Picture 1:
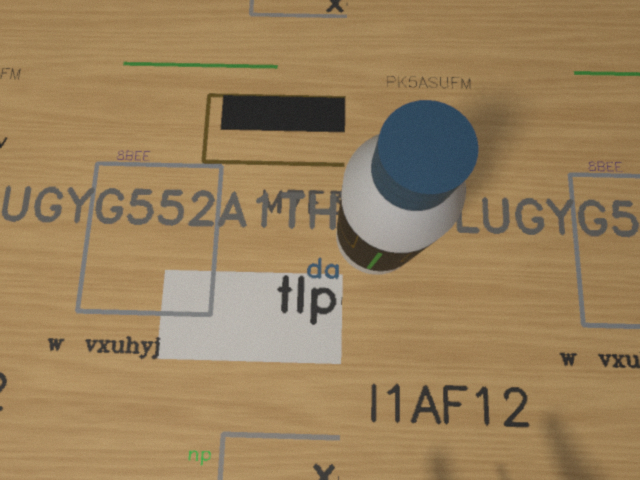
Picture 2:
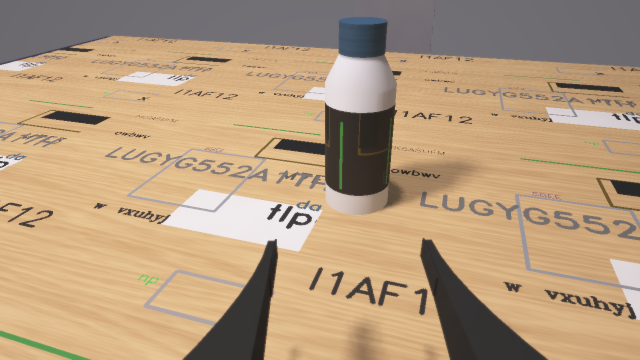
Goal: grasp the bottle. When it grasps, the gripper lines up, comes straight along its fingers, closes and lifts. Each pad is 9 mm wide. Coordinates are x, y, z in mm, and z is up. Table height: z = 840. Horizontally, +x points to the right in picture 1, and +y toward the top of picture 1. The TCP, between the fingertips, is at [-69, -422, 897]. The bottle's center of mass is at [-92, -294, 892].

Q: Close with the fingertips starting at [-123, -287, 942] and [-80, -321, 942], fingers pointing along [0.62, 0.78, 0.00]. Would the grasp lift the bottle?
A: No
